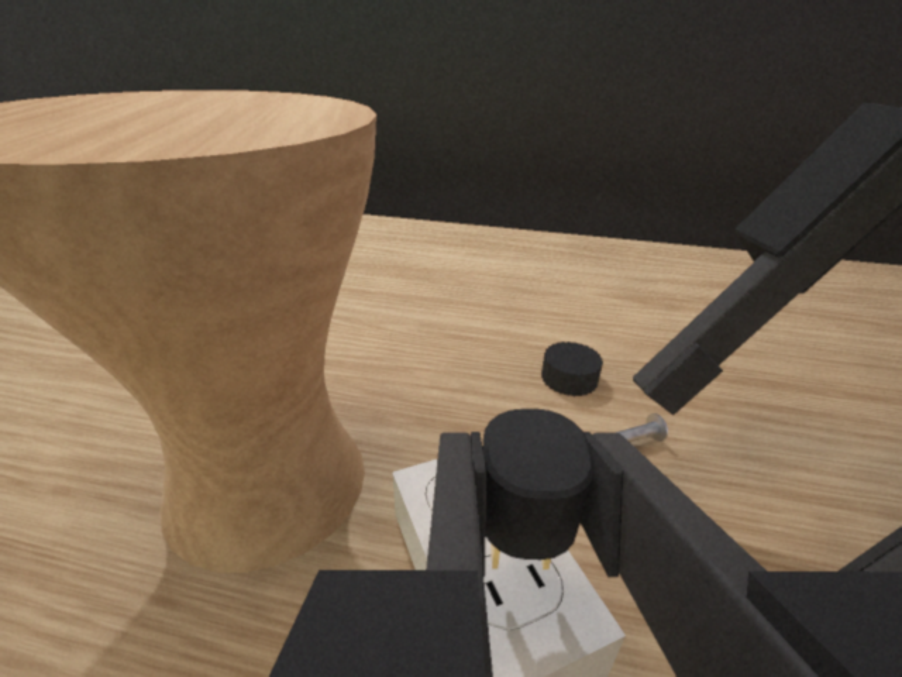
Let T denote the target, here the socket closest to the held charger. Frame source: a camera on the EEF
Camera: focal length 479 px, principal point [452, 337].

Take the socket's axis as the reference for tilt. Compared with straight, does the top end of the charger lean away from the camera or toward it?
toward

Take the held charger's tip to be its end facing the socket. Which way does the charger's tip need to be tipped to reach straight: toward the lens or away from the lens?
Toward the lens, by 2°.

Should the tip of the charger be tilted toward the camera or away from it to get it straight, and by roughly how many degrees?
Toward the camera, 2°

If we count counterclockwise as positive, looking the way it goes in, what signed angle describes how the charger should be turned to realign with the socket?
23°
